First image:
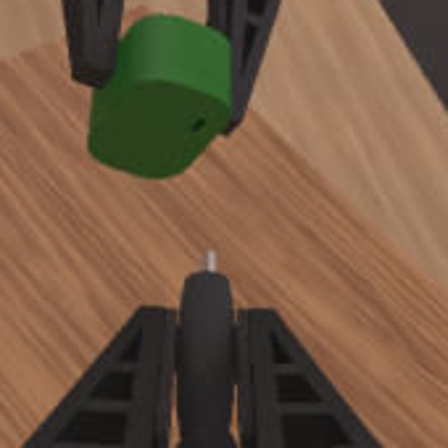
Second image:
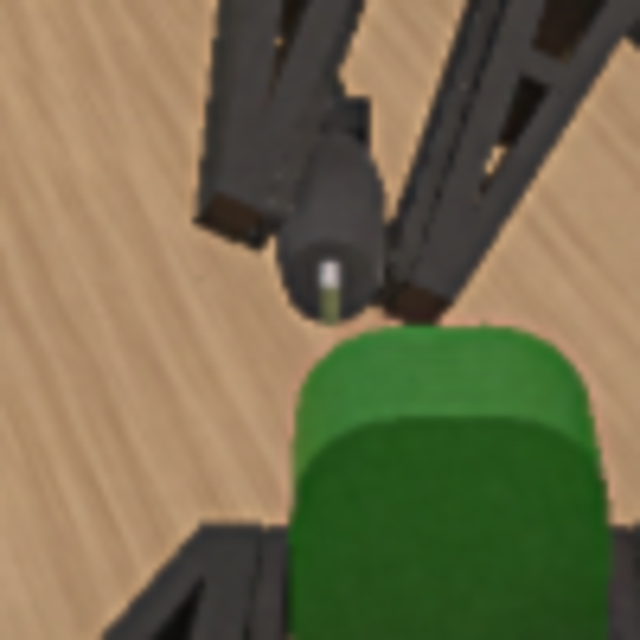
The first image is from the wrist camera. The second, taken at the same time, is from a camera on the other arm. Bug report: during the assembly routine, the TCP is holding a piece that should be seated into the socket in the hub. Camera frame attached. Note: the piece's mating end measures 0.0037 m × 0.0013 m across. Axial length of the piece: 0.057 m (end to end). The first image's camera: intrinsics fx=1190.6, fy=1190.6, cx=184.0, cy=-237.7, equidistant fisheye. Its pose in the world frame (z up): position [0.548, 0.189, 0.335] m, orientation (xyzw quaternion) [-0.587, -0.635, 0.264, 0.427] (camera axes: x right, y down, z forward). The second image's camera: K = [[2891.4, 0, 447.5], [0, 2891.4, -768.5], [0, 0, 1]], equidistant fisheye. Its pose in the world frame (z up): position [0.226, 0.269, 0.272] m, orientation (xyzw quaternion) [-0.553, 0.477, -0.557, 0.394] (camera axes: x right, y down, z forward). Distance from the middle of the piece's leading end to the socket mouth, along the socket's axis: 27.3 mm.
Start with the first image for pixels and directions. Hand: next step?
Move the piece 2.2 mm left and 1.2 mm towards the camera. Then slide it straight in.
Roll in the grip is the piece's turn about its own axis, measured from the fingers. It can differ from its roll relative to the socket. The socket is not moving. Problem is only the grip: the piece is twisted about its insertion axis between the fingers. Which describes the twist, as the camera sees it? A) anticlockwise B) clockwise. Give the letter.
B
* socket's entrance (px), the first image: [197, 125]
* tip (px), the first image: [207, 255]
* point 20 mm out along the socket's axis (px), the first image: [195, 216]
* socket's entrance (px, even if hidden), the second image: [363, 445]
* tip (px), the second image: [330, 306]
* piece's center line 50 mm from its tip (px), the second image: [334, 115]
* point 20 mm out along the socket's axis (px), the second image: [362, 339]
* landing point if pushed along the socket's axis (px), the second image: [327, 446]
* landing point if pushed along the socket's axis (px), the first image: [209, 129]
